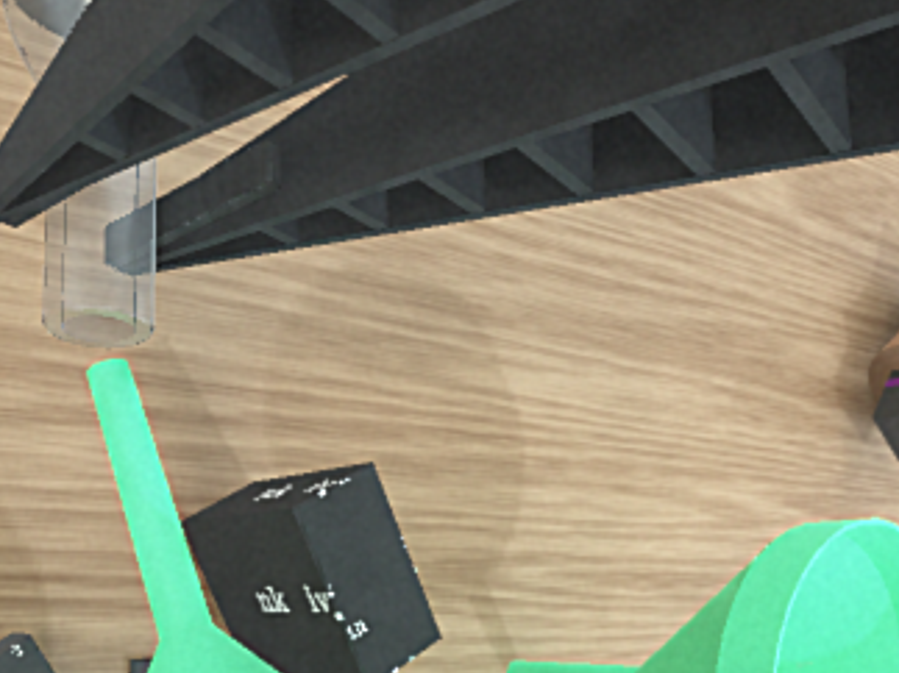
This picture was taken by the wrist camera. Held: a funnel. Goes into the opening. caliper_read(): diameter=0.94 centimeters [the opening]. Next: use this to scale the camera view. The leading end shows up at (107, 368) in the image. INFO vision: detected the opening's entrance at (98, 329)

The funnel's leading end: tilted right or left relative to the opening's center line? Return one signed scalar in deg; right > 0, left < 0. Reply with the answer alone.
-17.0

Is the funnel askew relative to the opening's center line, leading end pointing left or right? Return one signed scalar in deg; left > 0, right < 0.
17.0

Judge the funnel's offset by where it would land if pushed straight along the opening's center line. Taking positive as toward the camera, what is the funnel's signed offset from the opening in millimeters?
-5 mm

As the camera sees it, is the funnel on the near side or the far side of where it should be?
the far side

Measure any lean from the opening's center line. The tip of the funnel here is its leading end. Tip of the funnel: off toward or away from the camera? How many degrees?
Away, 3.4°

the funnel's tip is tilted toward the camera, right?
no

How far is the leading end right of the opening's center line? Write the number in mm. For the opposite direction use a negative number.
1

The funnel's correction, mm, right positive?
-1 mm

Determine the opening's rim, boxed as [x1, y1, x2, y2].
[61, 315, 135, 342]

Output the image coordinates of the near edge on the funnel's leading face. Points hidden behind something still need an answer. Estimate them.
(107, 359)

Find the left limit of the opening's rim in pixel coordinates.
(61, 327)

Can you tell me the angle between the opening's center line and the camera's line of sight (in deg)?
69.0 degrees

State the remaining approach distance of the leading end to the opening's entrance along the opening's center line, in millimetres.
3 mm

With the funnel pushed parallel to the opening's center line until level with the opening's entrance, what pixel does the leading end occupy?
(107, 344)

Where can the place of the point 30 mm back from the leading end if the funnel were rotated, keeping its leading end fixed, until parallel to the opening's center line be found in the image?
(102, 591)
